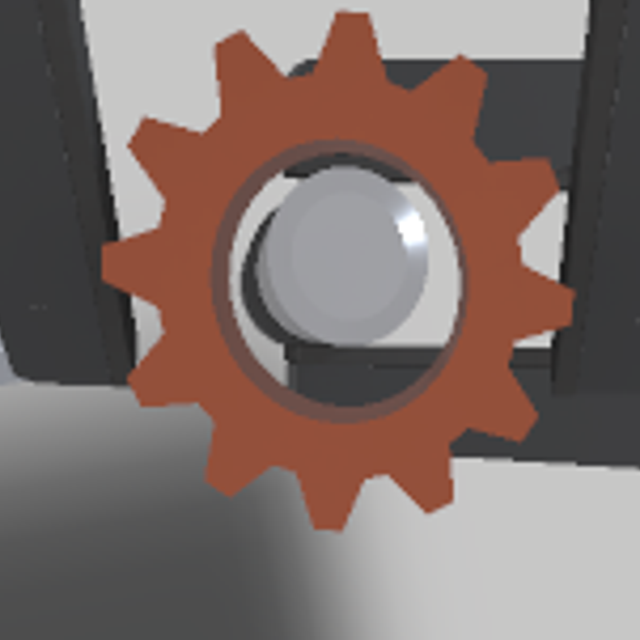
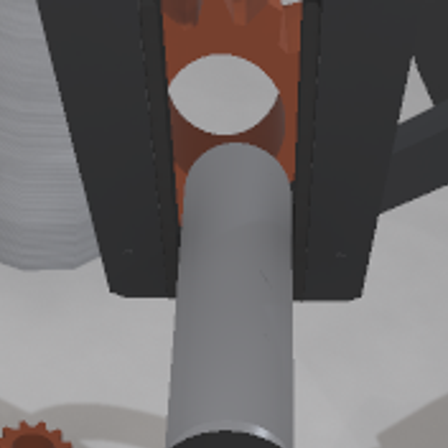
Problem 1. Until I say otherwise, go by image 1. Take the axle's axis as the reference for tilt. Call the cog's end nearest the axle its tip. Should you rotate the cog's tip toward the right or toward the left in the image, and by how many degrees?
Toward the left, 4.8°

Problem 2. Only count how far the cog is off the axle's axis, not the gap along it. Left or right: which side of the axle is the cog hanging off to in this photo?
left

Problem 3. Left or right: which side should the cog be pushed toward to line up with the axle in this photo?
right

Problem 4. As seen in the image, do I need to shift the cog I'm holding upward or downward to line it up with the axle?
upward

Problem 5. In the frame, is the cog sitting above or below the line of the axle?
Below

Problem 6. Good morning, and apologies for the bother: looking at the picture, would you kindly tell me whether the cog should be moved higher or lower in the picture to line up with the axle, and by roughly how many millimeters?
Higher, by 2.0 mm
